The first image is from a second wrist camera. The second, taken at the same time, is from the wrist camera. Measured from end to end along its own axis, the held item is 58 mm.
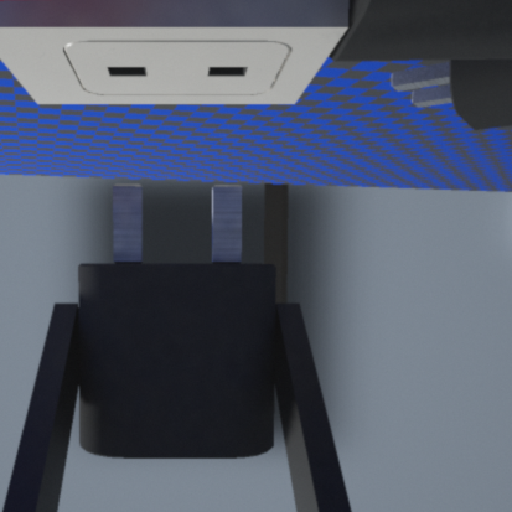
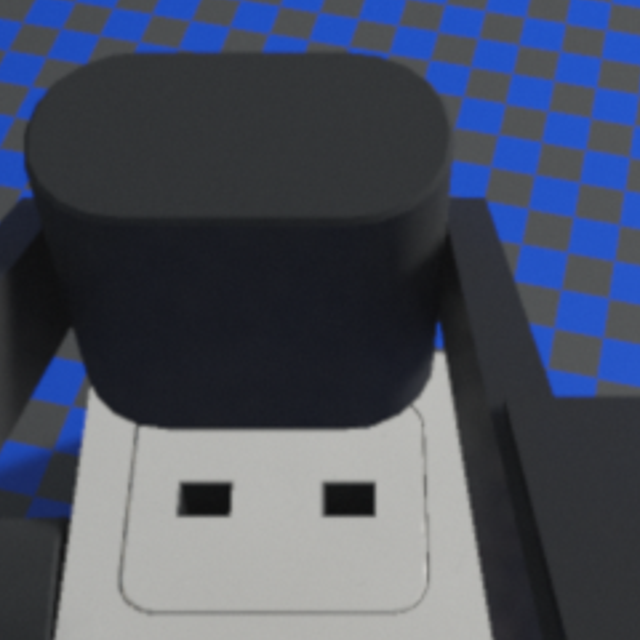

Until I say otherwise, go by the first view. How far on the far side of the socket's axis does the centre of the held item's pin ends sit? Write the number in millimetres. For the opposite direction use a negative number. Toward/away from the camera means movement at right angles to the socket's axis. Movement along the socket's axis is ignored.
-0.2
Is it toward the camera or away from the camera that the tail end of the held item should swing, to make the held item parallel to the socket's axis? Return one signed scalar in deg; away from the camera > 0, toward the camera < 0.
0
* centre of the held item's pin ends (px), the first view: (177, 185)
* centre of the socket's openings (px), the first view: (177, 71)
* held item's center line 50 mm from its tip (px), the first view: (176, 407)
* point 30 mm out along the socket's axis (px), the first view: (177, 209)
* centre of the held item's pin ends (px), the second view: (267, 418)
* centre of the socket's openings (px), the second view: (276, 499)
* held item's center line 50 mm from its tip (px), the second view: (244, 183)
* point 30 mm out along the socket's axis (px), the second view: (266, 398)
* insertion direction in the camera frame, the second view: [0.00, 0.60, 0.80]
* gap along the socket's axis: 24.8 mm
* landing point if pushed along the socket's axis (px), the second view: (276, 500)
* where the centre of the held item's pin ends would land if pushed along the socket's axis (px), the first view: (177, 71)
